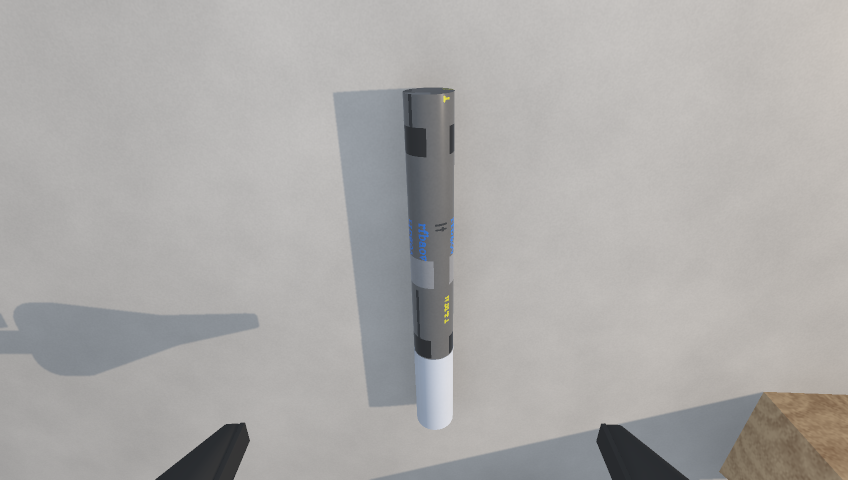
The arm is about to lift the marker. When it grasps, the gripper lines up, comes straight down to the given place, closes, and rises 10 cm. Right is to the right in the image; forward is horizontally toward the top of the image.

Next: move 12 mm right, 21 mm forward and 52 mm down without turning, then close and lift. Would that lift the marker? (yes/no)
no

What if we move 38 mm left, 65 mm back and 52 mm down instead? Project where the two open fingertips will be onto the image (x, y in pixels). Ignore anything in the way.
(234, 430) and (444, 431)

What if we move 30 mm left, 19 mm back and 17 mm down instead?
(186, 426) and (475, 427)

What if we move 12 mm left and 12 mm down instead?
(223, 396) and (543, 396)

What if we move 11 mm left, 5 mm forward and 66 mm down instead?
(279, 284) and (513, 284)

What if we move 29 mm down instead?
(280, 355) and (565, 356)

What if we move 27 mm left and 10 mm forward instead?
(136, 402) and (501, 403)
